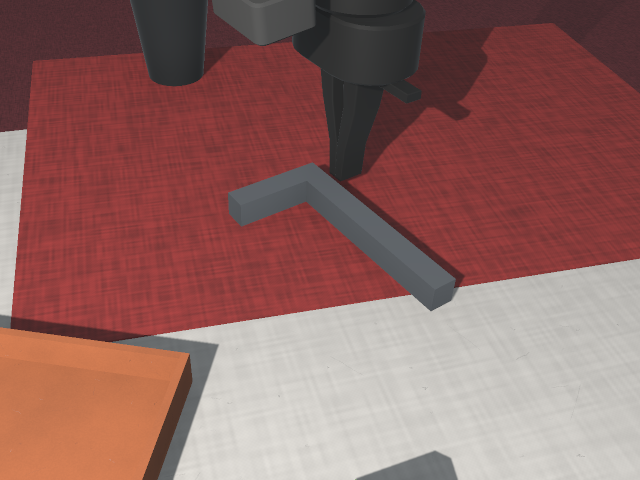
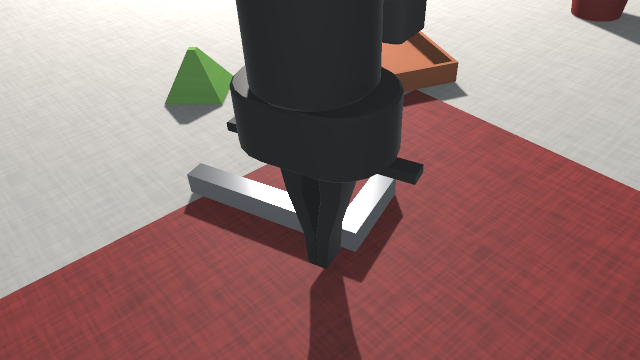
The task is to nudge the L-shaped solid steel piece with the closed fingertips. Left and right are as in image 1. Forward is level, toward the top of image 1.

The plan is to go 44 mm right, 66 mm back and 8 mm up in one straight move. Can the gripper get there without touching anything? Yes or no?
Yes
